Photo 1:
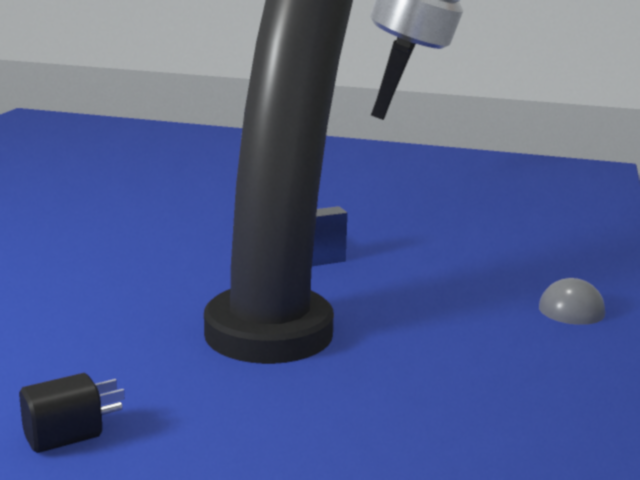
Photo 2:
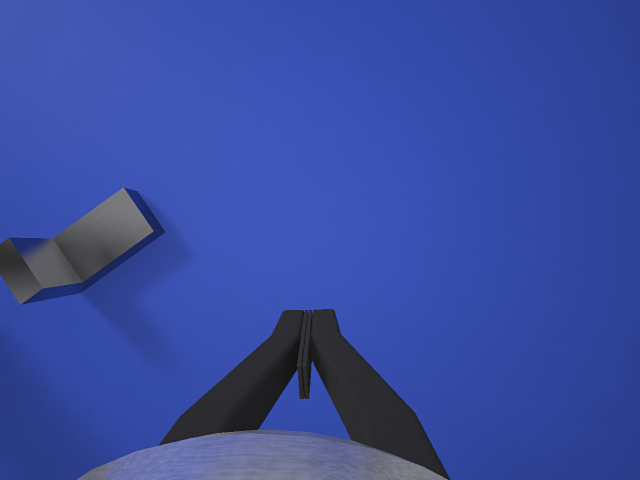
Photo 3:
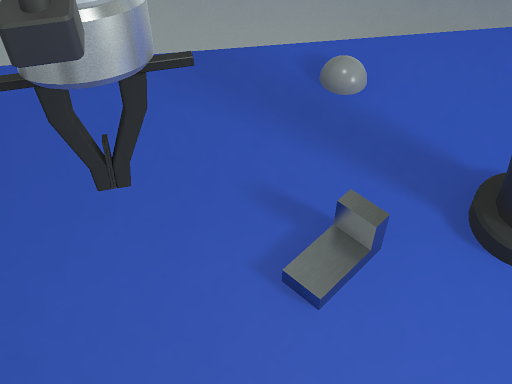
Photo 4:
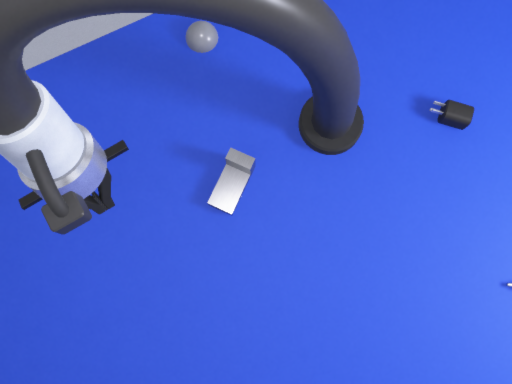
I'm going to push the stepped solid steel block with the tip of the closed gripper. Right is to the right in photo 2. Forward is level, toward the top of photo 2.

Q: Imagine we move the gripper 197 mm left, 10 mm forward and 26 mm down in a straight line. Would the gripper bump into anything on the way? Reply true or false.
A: false
